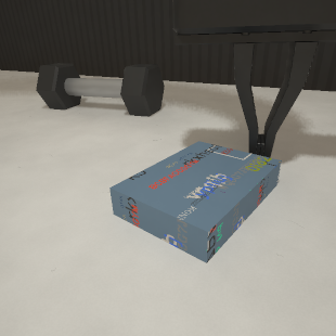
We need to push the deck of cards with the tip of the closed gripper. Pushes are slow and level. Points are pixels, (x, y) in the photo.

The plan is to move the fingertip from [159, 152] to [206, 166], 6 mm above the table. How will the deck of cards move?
It slides, and turns clockwise by about 20° (seen from above).
